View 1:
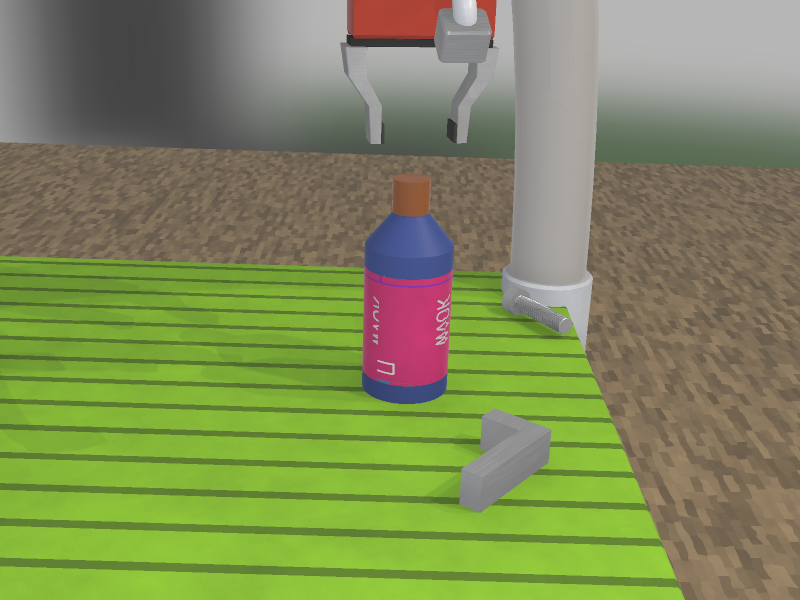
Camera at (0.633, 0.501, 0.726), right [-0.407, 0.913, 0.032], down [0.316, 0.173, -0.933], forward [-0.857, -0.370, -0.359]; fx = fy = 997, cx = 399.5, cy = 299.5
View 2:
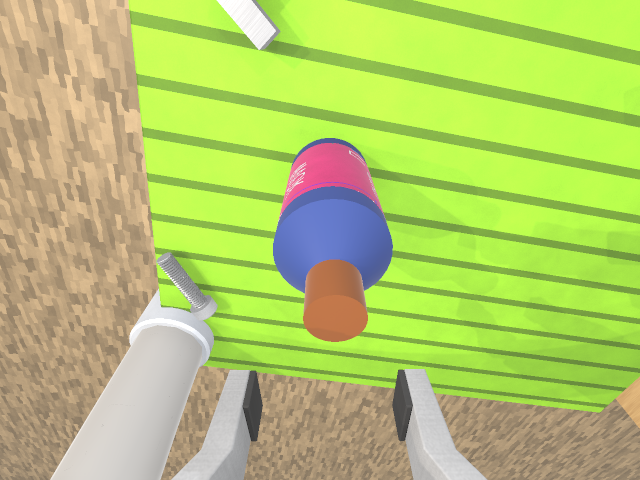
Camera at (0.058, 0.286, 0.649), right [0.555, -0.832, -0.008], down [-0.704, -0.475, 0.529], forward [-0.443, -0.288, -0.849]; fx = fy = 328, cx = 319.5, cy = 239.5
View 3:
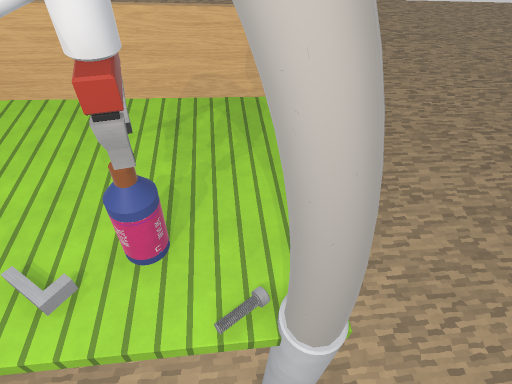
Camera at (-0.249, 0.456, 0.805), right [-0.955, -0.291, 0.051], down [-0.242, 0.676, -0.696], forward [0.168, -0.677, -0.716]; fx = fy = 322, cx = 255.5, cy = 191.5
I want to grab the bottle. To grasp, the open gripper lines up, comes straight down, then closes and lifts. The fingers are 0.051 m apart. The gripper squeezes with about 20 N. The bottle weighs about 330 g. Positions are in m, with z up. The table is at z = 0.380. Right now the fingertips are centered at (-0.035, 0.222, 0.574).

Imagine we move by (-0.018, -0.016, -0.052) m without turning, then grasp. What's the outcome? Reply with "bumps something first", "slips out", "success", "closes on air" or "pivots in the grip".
closes on air

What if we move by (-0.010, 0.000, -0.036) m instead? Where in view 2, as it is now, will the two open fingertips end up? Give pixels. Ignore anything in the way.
(262, 330) and (367, 329)

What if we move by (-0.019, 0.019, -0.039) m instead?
(219, 321) and (323, 321)

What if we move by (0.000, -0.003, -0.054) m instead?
(281, 296) and (379, 295)

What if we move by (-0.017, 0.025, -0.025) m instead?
(201, 337) and (316, 337)

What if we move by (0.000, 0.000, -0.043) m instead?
(274, 307) and (378, 306)

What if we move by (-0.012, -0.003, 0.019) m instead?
(243, 457) and (388, 456)
